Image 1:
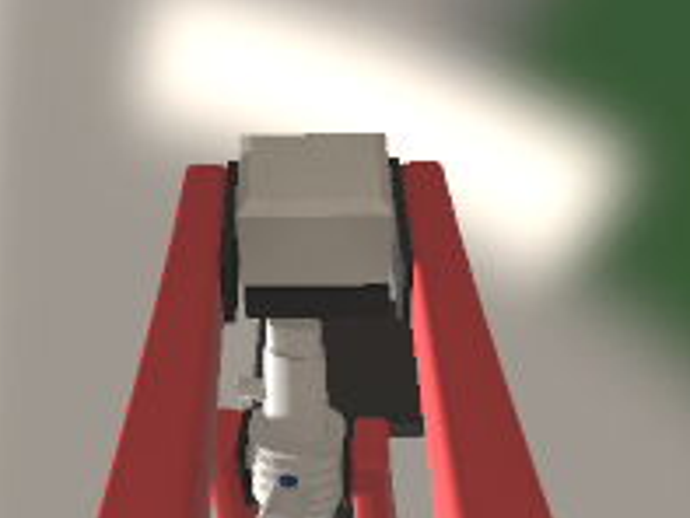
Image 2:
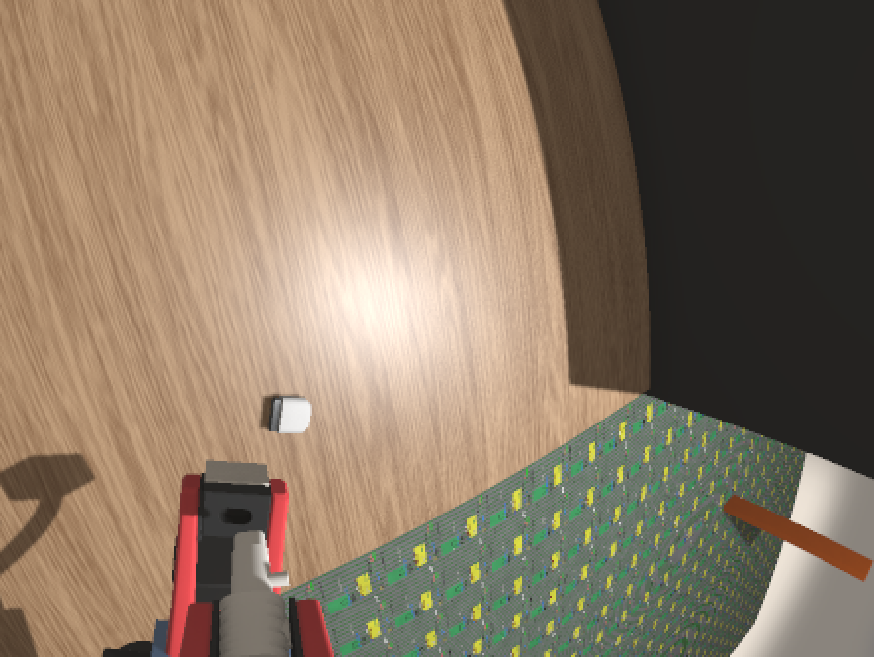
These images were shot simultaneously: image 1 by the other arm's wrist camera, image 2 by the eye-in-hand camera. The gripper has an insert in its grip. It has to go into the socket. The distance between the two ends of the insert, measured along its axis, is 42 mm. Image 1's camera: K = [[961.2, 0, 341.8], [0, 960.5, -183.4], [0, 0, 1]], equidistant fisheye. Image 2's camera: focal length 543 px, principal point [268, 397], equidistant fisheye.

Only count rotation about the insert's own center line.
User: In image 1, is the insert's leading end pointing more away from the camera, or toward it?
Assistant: toward
